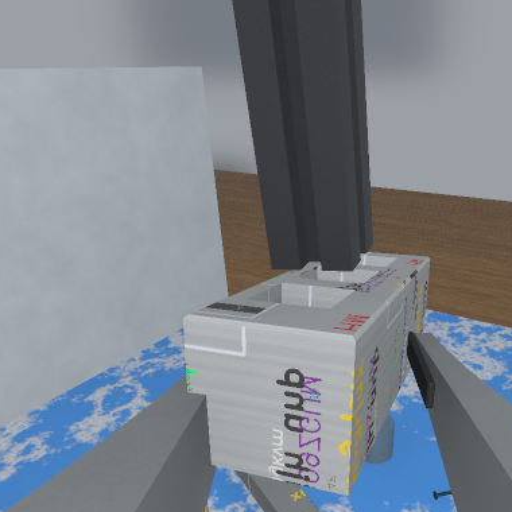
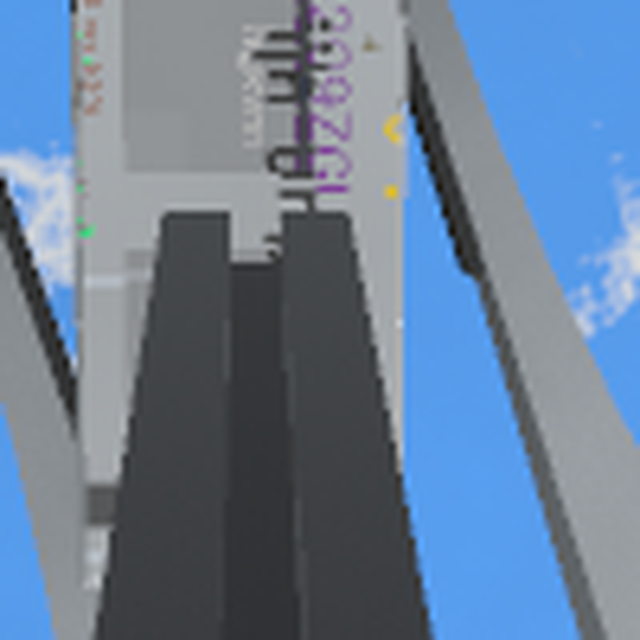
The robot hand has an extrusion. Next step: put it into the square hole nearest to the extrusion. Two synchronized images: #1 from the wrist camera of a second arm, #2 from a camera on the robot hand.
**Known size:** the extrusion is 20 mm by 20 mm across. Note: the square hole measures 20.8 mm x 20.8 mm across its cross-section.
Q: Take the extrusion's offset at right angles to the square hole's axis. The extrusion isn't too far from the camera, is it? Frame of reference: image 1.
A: Yes, it is.
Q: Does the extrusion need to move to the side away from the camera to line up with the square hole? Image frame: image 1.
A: No
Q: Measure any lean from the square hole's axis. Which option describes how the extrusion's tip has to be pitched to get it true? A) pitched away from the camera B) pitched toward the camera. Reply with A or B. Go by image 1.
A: B
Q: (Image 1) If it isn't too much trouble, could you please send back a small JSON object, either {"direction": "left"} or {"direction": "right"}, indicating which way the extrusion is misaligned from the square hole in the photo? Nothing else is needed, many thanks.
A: {"direction": "right"}
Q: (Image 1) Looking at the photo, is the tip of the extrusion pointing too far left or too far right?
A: It's pointing too far right.
